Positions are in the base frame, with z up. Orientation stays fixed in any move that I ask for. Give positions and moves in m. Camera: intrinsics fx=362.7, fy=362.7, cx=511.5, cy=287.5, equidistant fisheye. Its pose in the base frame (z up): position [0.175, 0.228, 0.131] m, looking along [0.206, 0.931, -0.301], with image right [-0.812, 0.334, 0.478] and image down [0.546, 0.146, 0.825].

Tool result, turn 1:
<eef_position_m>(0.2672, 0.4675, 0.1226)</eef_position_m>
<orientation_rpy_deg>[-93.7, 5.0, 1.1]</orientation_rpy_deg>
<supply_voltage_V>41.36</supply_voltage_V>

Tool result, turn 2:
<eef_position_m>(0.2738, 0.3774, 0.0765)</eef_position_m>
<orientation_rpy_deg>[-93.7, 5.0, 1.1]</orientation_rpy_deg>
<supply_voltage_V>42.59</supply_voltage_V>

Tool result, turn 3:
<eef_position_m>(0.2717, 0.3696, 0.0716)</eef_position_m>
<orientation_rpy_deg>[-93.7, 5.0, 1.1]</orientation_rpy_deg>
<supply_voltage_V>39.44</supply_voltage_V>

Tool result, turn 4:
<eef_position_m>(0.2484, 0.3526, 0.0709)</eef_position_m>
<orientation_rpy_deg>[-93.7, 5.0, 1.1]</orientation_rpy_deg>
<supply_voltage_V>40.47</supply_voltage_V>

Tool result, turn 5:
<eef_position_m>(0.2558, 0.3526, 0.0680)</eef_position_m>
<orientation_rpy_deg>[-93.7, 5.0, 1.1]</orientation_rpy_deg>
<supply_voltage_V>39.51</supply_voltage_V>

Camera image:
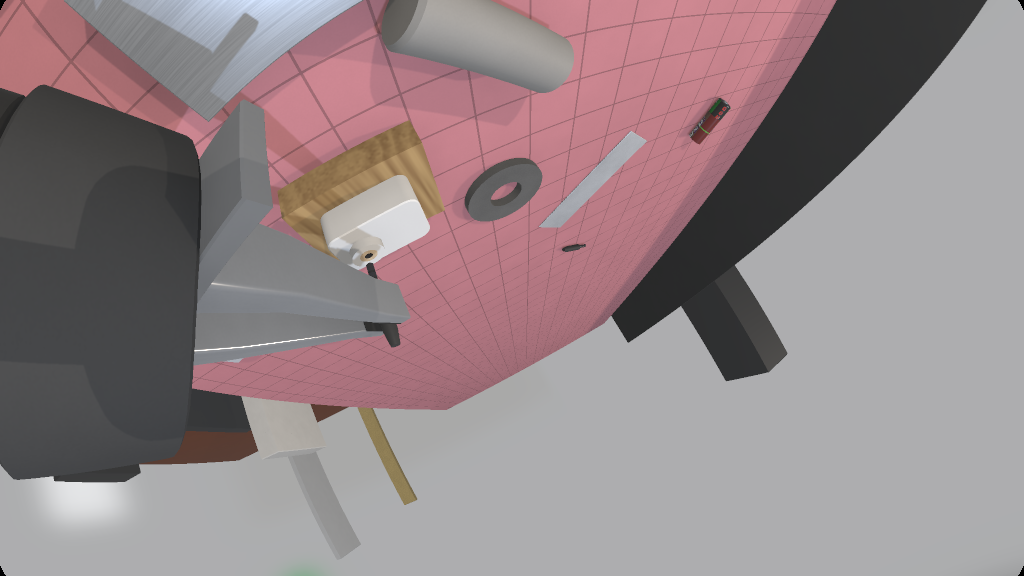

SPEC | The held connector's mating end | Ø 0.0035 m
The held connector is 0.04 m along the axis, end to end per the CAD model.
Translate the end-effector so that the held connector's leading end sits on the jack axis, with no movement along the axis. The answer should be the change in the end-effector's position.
(0.0003, 0.0026, 0.0000)
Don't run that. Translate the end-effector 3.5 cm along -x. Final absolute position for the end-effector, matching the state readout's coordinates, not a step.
(0.2208, 0.3526, 0.0680)
